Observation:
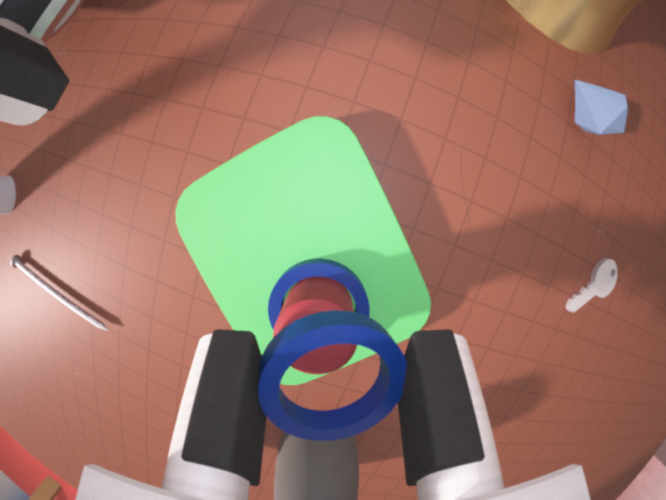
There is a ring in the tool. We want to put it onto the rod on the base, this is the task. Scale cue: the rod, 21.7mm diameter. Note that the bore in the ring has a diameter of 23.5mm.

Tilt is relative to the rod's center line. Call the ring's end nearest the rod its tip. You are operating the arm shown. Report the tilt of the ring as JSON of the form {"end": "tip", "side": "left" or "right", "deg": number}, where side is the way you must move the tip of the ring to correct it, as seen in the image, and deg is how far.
{"end": "tip", "side": "right", "deg": 11}
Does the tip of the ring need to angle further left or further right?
Further right
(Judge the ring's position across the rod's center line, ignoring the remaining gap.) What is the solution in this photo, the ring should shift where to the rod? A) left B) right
A
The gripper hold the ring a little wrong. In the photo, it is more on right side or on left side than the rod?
Right side
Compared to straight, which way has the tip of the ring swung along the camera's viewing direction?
Toward the camera
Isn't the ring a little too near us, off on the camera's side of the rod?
No
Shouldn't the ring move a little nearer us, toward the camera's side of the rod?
Yes
